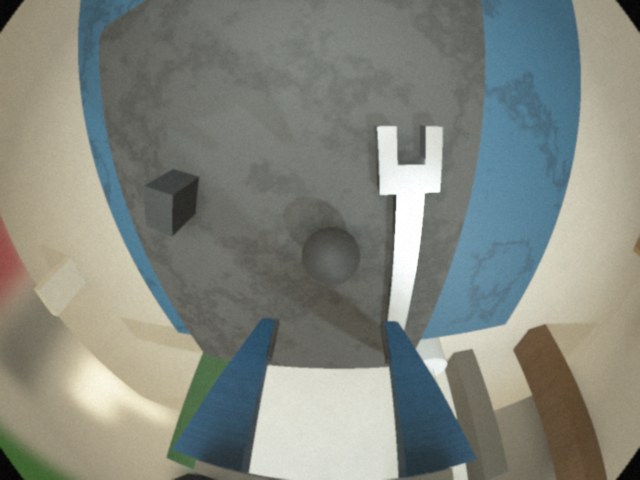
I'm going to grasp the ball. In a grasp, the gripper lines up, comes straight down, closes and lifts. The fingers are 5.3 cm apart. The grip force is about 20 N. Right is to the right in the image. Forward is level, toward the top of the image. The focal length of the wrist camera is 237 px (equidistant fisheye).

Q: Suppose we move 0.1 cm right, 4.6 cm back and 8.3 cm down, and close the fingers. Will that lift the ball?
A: No
